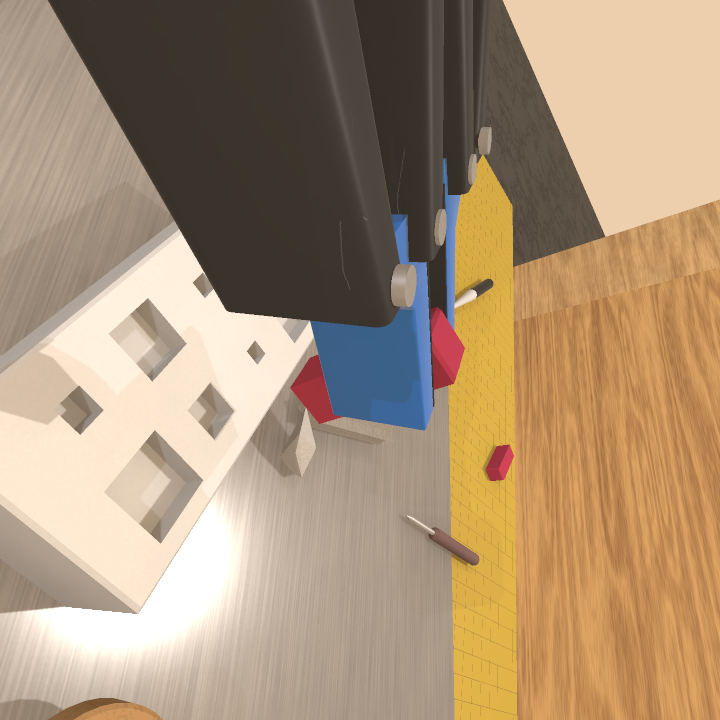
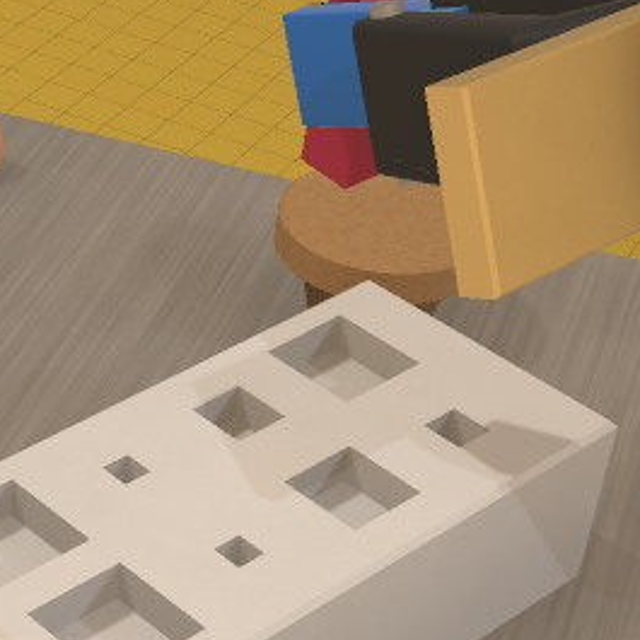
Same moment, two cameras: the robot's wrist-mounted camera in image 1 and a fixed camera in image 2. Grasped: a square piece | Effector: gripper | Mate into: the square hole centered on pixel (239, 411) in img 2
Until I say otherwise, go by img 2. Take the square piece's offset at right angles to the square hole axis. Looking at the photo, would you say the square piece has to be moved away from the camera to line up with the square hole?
No

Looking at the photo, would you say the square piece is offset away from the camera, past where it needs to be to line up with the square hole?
Yes

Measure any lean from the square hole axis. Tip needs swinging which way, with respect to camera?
Toward the camera.
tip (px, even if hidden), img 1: (312, 391)
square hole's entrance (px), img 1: (213, 410)
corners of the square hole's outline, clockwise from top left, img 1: (211, 382), (235, 410), (215, 439), (189, 410)
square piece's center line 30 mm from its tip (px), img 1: (434, 348)
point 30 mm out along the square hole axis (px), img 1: (291, 391)
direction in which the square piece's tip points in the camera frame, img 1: [-0.76, 0.29, 0.58]
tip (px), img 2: (345, 167)
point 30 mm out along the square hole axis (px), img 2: (257, 263)
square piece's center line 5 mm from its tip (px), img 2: (350, 140)
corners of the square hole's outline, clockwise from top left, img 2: (192, 407), (239, 384), (285, 414), (239, 439)
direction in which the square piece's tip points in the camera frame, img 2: [-0.05, 0.73, 0.68]
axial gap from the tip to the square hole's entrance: 46.8 mm
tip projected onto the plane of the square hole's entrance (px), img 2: (309, 404)
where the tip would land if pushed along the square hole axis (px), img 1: (176, 424)

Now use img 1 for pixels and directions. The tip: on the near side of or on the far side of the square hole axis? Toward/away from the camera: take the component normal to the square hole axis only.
near side

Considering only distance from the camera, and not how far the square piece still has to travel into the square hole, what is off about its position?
It is too close to the camera
